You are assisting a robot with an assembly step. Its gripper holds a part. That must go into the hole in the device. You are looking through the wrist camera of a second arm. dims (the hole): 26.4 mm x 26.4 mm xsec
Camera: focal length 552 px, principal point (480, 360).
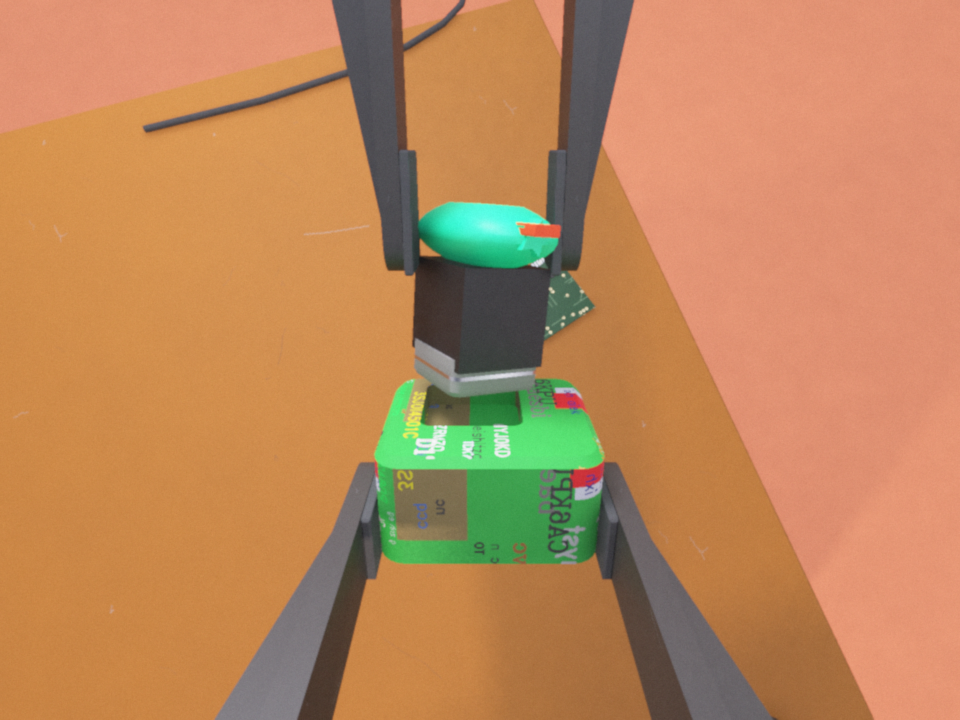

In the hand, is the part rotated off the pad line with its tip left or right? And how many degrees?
4° left
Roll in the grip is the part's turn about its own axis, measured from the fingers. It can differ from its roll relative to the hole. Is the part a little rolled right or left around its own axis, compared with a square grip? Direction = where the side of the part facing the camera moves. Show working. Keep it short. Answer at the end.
Across its tip, its midline runs from (432, 383) to (509, 375)
Square in the fingers, that would run from (428, 376) to (516, 382)
So it's rolled about 30° right
Answer: Right
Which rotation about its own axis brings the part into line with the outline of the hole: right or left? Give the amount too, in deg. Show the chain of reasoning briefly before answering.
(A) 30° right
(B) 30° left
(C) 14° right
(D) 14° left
Across its tip, its midline runs from (432, 383) to (509, 375)
Matched to the hole, that would run from (428, 376) to (516, 382)
So it's rolled about 30° right
Answer: B
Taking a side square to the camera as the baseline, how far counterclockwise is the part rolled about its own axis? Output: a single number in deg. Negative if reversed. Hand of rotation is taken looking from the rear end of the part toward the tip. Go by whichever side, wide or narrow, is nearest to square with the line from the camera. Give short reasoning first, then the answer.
Across its tip, its midline runs from (432, 383) to (509, 375)
Square to the camera, that would run from (428, 376) to (516, 382)
So it's rolled about 30° counterclockwise
Answer: +30
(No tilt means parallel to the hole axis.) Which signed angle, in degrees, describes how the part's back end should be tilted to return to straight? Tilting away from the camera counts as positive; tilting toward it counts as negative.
-6°
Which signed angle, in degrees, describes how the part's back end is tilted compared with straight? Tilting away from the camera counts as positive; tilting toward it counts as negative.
+6°
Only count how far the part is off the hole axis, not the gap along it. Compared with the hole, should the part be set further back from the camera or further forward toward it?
Further forward
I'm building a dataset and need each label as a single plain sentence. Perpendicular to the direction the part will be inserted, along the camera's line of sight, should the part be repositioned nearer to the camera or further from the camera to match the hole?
It should be repositioned nearer to the camera.
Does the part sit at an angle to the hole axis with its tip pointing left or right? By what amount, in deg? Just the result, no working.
4° left
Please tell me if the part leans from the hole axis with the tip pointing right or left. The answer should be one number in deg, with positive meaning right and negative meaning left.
-4
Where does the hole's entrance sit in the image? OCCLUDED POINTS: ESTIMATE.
(472, 403)
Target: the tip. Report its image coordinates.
(472, 379)
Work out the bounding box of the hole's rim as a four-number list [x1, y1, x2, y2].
[418, 384, 524, 425]
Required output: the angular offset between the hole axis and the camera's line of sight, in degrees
65
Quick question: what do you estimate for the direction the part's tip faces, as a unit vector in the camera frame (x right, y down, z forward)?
[-0.07, 0.96, 0.26]
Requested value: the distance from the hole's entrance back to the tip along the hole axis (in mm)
4.9
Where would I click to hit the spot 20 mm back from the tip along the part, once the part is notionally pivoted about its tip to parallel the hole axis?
(472, 310)
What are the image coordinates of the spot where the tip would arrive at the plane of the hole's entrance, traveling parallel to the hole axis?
(472, 395)
